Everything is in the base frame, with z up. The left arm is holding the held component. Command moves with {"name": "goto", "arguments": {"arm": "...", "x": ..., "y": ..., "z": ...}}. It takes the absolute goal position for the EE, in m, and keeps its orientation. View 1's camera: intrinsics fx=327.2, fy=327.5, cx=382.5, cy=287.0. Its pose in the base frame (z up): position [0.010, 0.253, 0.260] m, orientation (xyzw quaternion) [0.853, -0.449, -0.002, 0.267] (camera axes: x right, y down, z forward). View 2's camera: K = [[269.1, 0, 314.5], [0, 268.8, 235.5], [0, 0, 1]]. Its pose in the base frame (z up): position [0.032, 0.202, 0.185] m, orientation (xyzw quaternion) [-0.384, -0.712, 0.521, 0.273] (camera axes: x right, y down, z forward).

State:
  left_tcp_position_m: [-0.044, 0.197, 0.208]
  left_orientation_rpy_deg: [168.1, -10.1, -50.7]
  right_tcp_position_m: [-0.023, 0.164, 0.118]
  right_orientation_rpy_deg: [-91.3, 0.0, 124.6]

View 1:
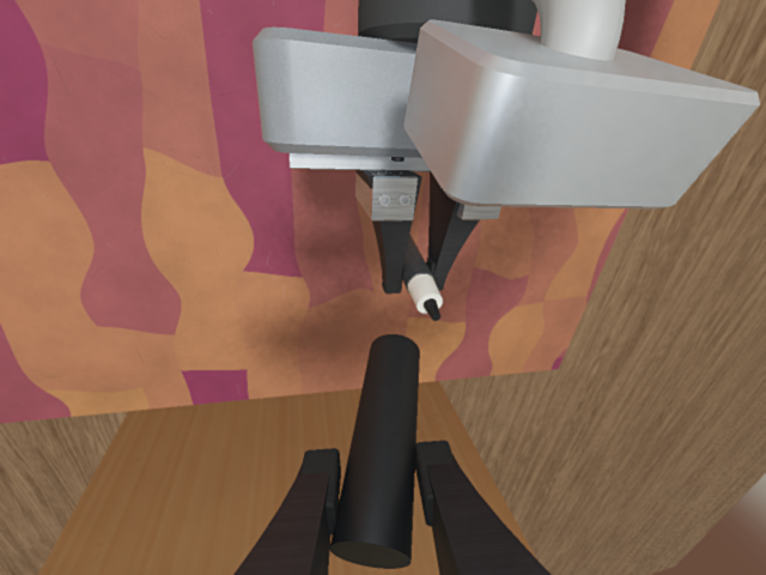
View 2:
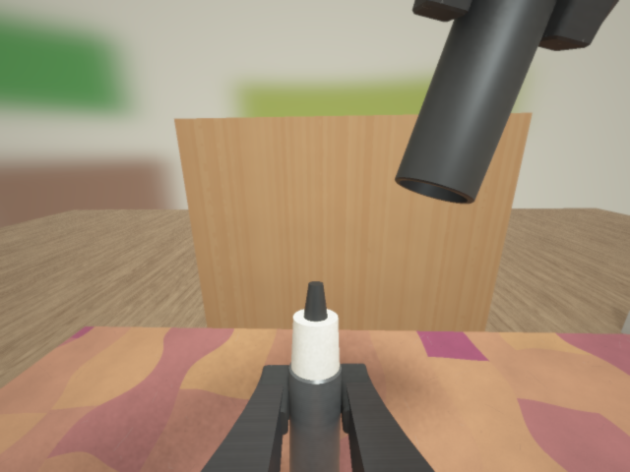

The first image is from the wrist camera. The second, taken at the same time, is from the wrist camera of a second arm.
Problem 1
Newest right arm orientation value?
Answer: [-91.3, 0.0, 124.6]
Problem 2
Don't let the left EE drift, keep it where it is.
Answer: {"name": "goto", "arguments": {"arm": "left", "x": -0.044, "y": 0.197, "z": 0.208}}
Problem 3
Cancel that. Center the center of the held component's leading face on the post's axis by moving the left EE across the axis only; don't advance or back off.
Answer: {"name": "goto", "arguments": {"arm": "left", "x": -0.037, "y": 0.171, "z": 0.207}}
